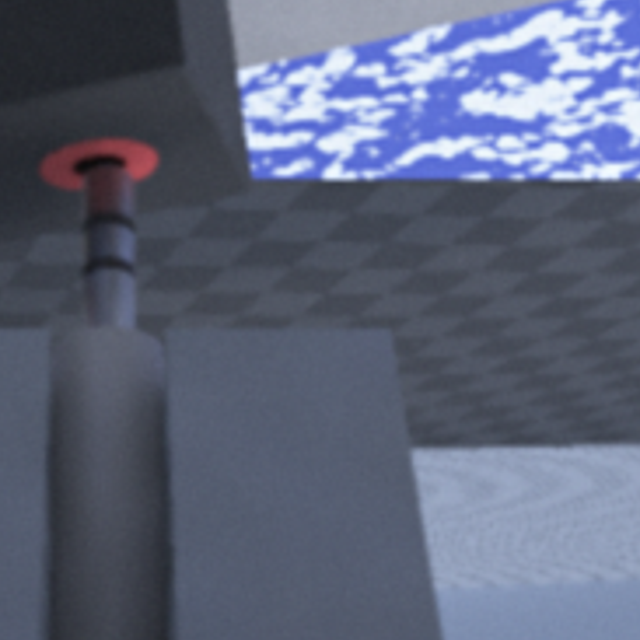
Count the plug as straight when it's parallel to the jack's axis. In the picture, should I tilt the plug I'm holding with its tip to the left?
Yes
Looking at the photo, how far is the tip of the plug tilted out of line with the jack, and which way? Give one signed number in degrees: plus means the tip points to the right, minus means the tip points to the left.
5°
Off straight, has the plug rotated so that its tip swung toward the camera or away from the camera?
Away from the camera
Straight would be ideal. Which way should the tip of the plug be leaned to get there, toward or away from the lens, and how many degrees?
Toward the lens, 12°
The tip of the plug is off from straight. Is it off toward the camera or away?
away
